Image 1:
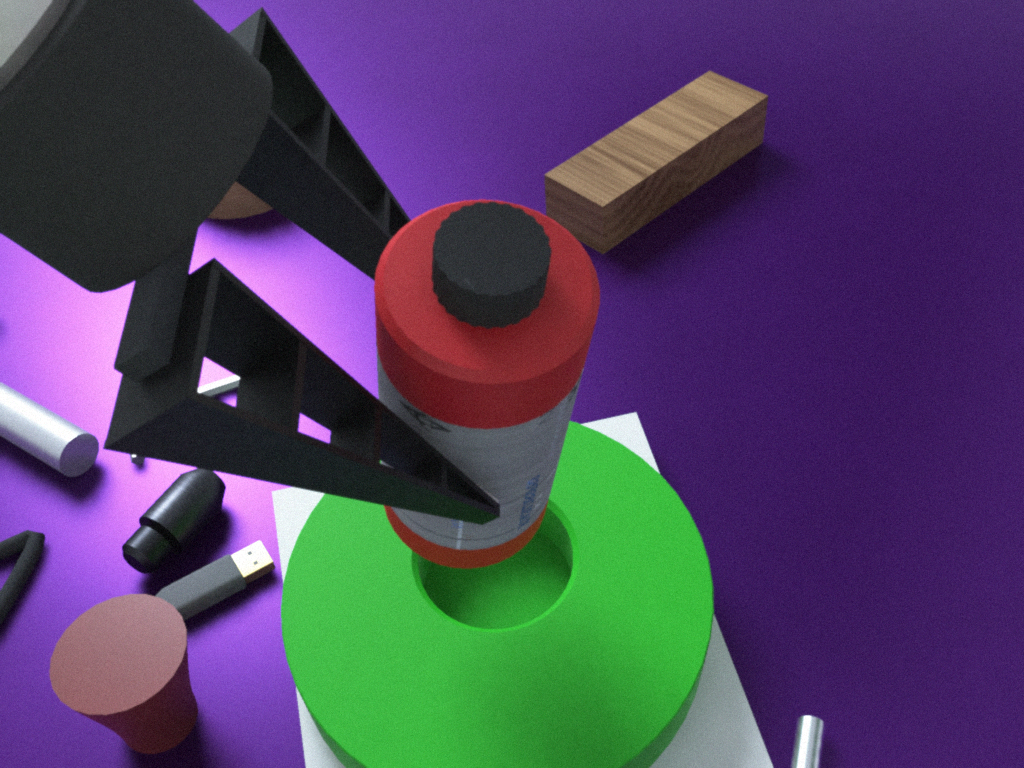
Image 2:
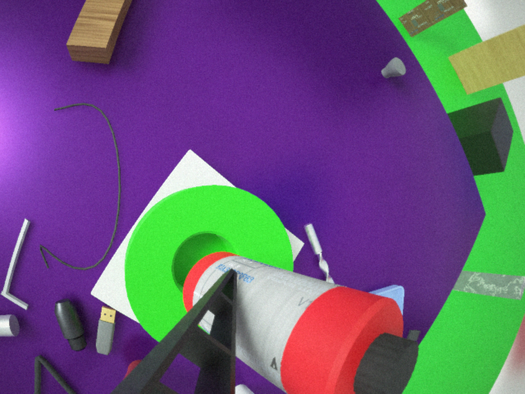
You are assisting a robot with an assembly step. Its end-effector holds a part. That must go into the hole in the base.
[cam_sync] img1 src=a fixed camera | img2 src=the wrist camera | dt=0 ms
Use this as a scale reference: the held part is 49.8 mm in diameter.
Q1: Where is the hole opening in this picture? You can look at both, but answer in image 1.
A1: (495, 554)
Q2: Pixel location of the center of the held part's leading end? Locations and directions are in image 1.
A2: (465, 493)
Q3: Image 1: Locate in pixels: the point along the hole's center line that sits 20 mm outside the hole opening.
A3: (492, 523)
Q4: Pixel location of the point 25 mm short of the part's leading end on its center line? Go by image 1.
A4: (469, 455)
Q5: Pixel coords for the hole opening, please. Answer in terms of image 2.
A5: (207, 267)
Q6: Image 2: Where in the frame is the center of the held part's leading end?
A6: (218, 289)
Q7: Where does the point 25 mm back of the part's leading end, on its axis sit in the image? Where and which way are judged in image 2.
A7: (240, 302)
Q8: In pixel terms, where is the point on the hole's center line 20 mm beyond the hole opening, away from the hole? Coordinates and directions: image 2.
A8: (216, 273)
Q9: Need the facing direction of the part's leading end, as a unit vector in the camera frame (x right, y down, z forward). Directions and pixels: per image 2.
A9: [-0.61, -0.01, 0.79]
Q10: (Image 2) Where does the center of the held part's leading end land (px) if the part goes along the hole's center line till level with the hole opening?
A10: (201, 274)
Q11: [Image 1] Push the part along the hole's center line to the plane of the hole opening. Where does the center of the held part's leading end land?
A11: (473, 555)
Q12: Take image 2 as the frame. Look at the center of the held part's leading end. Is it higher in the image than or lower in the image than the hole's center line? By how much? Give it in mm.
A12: 5.0 mm lower
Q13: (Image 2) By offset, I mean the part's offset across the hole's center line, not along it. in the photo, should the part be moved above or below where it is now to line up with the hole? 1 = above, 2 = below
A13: 1
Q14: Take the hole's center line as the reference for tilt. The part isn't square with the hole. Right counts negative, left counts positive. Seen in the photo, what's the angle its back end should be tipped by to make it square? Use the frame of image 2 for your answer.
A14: 10°
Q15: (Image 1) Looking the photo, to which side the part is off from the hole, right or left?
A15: Left
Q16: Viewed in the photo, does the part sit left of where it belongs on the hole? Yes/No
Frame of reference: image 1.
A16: Yes
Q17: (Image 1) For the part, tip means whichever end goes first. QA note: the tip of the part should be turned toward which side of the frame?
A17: Right
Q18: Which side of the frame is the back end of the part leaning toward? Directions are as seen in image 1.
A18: Right
